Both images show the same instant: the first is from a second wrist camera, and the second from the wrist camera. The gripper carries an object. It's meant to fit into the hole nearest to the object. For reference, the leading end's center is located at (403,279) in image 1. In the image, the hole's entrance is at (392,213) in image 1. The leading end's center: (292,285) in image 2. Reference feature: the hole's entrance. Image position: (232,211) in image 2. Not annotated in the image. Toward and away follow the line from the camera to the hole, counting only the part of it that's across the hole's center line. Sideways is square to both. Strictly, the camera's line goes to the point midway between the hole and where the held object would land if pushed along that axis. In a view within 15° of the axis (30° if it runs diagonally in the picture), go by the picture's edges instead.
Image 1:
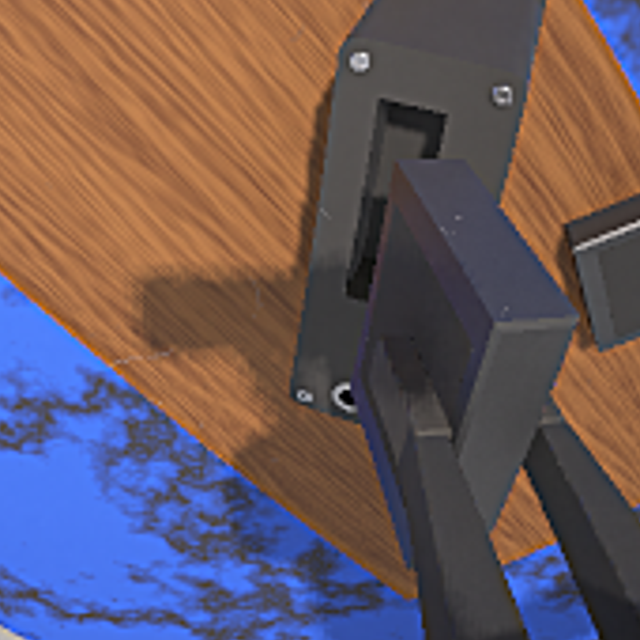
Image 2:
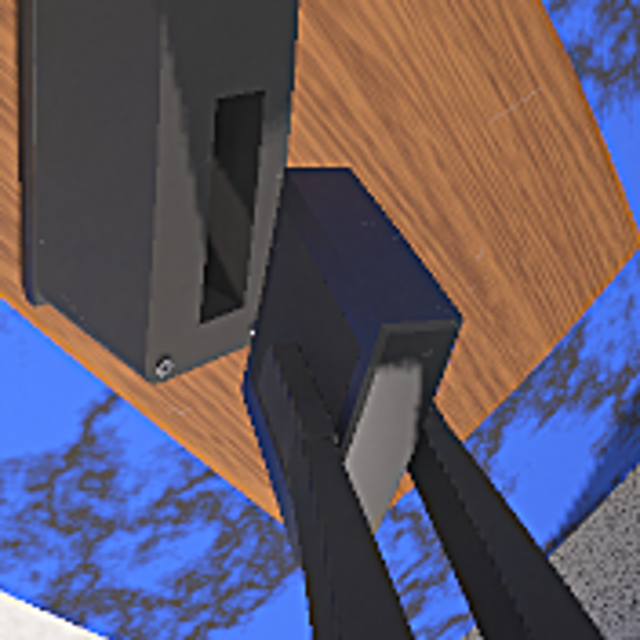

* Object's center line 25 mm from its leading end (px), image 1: (439,354)
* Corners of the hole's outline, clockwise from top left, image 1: (378,97), (447,114), (401,313), (343,295)
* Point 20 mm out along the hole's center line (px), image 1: (371,261)
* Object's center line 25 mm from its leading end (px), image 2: (327,357)
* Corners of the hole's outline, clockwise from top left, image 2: (216,98), (265,89), (244,307), (198,325)
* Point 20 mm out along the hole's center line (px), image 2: (291,239)
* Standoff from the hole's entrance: 29.2 mm
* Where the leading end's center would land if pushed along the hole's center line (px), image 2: (204,238)
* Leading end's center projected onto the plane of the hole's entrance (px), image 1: (430,205)
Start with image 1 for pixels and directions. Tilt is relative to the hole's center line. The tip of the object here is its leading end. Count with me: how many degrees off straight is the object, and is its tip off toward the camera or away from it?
11 degrees, away from the camera.
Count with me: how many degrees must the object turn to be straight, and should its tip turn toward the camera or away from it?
11 degrees, toward the camera.
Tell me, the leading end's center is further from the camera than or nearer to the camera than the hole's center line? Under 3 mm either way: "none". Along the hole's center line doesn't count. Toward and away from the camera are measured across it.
Nearer
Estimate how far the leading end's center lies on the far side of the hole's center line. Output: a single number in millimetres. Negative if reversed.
-6.2
